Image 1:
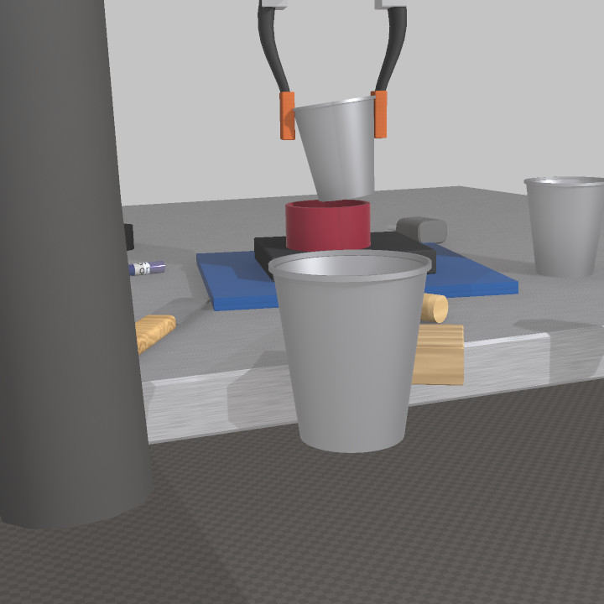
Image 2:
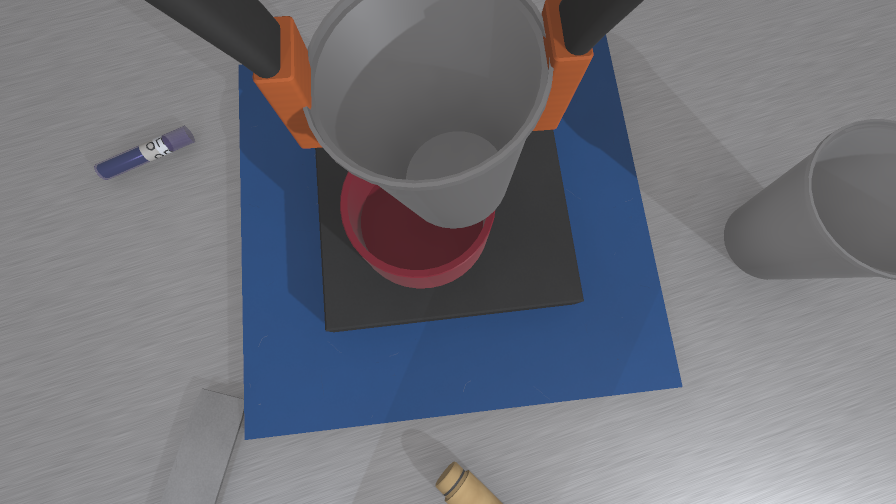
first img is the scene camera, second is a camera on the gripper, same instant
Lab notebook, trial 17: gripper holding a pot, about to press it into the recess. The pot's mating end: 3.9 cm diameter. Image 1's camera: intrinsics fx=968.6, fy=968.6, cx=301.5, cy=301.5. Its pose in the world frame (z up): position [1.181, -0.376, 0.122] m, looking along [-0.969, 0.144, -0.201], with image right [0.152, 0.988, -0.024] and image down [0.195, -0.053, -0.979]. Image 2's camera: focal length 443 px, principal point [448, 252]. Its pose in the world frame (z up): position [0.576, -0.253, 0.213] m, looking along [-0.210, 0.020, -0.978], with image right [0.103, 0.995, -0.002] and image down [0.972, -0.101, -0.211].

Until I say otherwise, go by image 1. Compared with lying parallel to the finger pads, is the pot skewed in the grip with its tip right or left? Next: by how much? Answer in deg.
right, 8 degrees
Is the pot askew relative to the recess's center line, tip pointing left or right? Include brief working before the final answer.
Tip at [346, 196]
50 mm back along its center line: [336, 124]
If it were straight, that would be at [345, 123]
The difference has a component of 9.4 px left
At about 1.45 px/mm, that's 9.4 / 1.45 = 6.5 mm
Its tail end leans asin(6.5 / 50) = 7° that way, so its tip points right
=> right
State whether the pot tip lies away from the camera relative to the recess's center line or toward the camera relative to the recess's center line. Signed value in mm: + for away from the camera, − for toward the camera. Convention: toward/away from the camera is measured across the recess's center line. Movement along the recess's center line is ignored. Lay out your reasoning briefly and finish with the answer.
Image 1: tip at [346, 196], recess at [327, 203]
Image 2: tip at [455, 178], recess at [417, 200]
Let g be the gap along the axis, d the offset away from image 1's camera, and s the offset to the right in image 1
s ≈ 13.4 mm
In image 1 it looks 4.5 mm out along the axis: 0.99 g + 0.1 d = 4.5
In image 2 it looks 5.4 mm out along the axis: 0.33 g + 0.9 d - 0.27 s = 5.4
Solving: g = 3.7 mm, d = 8.7 mm
=> 8.7
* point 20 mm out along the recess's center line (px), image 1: [327, 174]
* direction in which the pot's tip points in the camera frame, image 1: [0.15, 0.97, 0.19]
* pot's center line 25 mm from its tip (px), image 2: [446, 147]
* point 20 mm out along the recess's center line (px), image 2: [413, 181]
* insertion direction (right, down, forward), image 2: [0.00, 0.21, 0.98]
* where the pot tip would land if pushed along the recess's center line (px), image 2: [455, 181]
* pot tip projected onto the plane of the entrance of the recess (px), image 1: [346, 201]
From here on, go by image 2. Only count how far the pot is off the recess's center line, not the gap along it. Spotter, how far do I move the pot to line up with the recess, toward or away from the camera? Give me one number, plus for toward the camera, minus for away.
+6.5 mm
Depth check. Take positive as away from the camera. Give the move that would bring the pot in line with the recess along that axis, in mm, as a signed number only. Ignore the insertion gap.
-6.5
